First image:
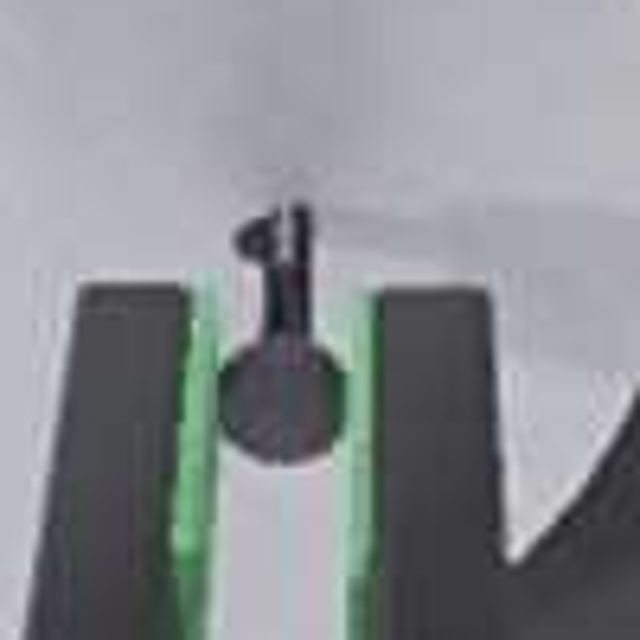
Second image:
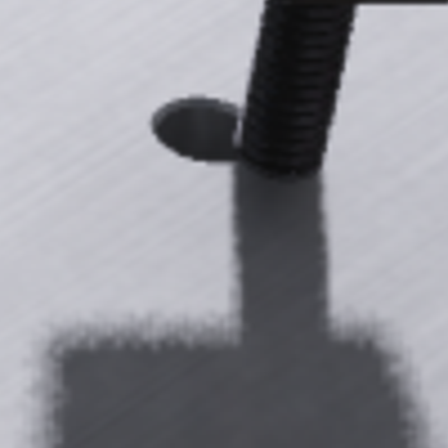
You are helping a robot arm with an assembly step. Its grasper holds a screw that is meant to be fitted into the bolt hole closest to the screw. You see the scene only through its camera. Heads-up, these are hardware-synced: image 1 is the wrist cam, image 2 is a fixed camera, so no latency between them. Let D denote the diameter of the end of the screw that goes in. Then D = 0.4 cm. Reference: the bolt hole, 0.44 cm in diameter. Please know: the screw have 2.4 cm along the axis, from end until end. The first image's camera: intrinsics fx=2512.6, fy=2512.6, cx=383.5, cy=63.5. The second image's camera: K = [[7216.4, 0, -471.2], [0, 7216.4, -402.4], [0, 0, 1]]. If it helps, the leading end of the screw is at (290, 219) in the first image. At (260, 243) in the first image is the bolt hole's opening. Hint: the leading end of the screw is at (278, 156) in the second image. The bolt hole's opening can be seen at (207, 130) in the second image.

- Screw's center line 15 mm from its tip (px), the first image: (285, 337)
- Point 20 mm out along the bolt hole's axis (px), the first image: (250, 413)
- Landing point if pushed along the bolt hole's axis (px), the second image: (277, 160)
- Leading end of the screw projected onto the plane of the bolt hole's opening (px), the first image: (290, 217)
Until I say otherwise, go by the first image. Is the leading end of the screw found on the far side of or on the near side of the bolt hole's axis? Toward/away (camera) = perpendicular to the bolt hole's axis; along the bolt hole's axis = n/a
Near side
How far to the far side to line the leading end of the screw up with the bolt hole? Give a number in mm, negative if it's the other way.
2.7
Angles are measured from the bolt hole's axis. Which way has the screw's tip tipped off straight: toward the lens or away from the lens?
Away from the lens, by 2°.
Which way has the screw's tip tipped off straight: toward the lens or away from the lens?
Away from the lens, by 2°.
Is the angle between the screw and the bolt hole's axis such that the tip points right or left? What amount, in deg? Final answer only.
0°
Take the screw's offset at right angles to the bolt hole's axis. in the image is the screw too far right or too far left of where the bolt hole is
too far right
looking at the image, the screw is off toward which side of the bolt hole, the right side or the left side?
the right side
